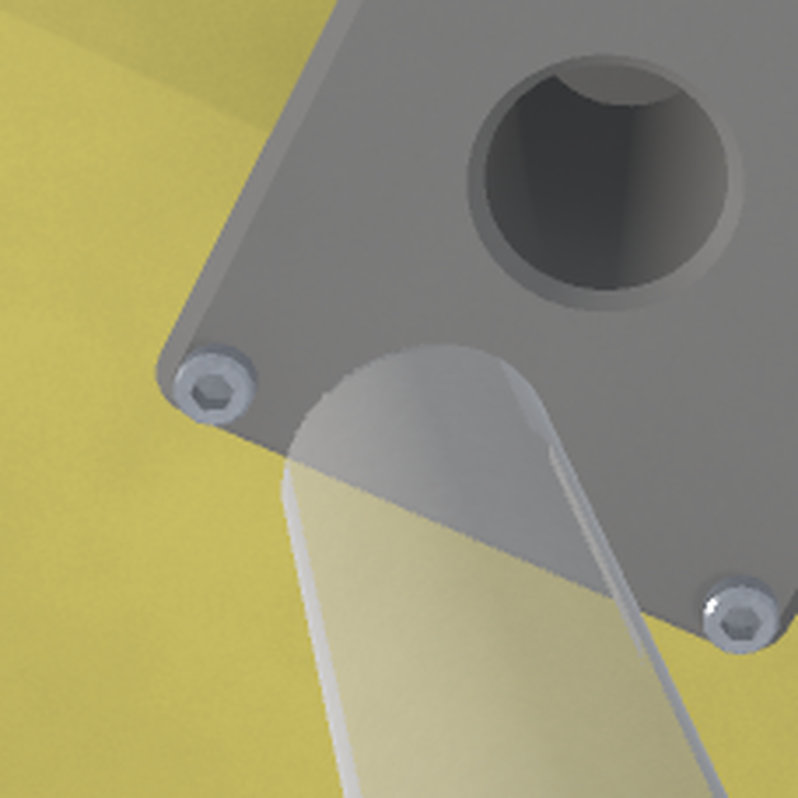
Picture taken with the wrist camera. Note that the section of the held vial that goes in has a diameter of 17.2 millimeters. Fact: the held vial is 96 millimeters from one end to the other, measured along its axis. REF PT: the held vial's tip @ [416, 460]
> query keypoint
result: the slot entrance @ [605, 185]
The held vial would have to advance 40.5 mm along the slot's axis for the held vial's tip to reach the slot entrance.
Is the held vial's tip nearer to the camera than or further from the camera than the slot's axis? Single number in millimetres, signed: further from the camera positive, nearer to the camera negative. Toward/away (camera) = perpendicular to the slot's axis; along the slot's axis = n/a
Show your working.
Tip at [416, 460], slot at [605, 185]
Gap along the axis ≈ 40.5 mm
Pushed straight in, it lands at [488, 190]
Its miss has a component of 24.9 px further from the camera
Scale that way ≈ 10.94 px/mm
Offset = 24.9 / 10.94 = 2.3 mm
Final answer: 2.3
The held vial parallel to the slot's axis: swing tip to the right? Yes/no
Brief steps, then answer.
Tip at [416, 460]
20 mm back along its center line: [481, 652]
If it were straight, that would be at [361, 669]
The difference has a component of 114.4 px to the right
At about 18.35 px/mm, that's 114.4 / 18.35 = 6.2 mm
Its back end leans asin(6.2 / 20) = 18° that way, so its tip points to the left
Final answer: Yes
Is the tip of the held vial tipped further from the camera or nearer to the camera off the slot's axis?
Further
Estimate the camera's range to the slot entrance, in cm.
16.9 cm
